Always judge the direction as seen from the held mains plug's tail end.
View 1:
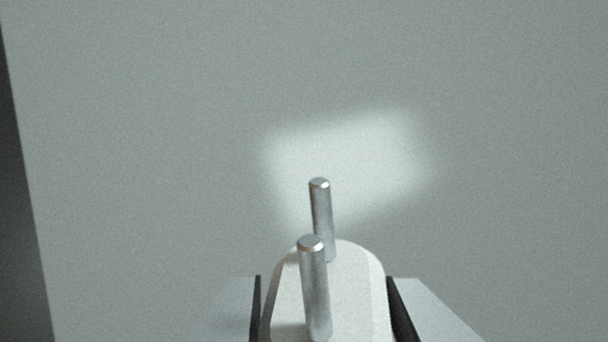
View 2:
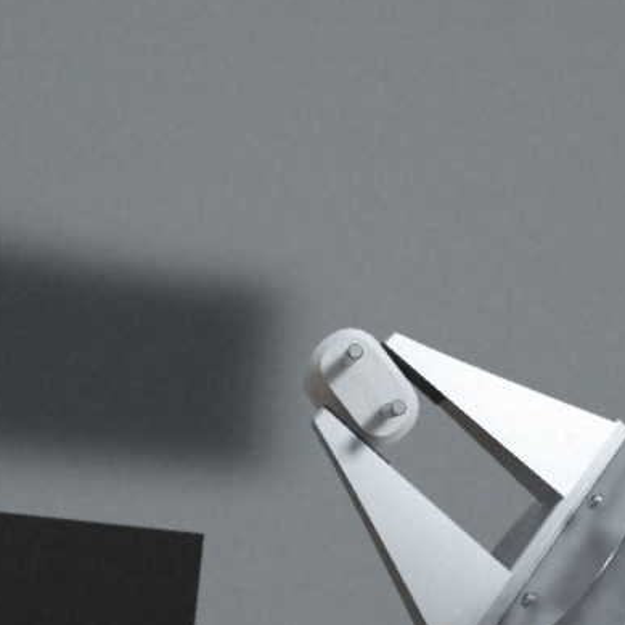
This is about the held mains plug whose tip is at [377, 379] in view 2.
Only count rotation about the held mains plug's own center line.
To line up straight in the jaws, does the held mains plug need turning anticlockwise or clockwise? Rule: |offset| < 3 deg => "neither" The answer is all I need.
clockwise

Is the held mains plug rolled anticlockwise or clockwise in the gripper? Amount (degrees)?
9.2 deg anticlockwise
